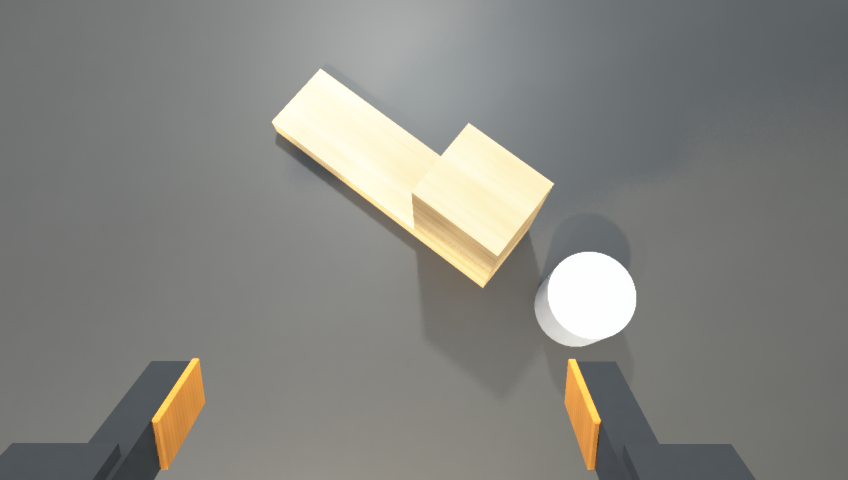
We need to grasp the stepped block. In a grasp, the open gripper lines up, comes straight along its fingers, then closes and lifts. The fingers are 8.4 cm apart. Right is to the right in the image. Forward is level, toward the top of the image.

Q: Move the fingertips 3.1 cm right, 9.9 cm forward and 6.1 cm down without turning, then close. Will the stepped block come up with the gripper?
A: No
